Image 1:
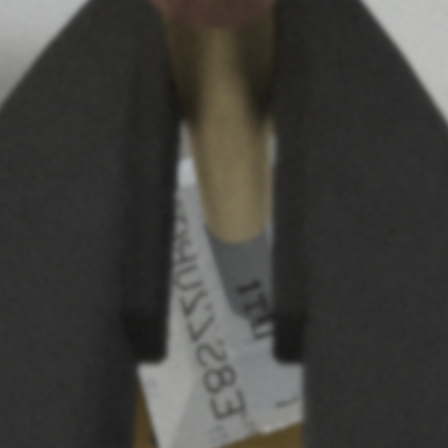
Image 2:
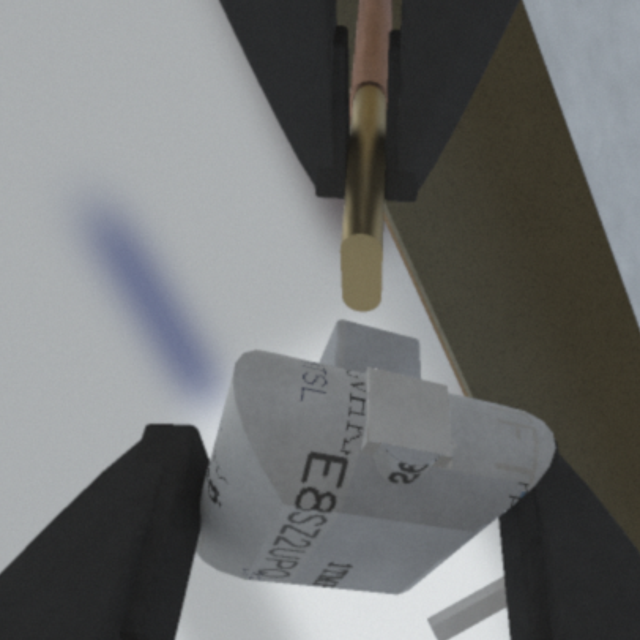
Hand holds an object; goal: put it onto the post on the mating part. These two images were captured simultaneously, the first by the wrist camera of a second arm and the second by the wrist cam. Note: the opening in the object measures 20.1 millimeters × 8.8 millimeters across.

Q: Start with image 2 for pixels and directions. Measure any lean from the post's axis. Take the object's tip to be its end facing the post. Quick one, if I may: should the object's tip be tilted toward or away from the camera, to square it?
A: Away

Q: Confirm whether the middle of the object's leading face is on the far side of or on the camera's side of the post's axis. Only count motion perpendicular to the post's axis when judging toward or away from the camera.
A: camera's side

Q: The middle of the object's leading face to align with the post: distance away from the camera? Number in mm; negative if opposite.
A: 3.3

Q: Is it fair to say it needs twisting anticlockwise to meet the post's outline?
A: Yes

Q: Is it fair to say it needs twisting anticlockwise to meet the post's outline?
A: Yes

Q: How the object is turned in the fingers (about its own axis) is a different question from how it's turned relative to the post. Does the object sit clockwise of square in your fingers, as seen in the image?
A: Yes

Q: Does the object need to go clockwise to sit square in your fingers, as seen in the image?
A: No
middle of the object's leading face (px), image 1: x=243, y=251
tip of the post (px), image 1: x=237, y=162
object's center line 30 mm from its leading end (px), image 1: x=250, y=288
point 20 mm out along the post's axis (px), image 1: x=241, y=211
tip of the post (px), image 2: x=361, y=275
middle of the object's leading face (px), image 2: x=355, y=375
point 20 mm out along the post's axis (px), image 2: x=357, y=350
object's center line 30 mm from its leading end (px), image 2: x=351, y=544
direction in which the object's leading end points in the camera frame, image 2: [-0.03, -0.85, 0.53]
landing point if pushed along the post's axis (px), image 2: x=362, y=262
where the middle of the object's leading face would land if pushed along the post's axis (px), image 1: x=237, y=189
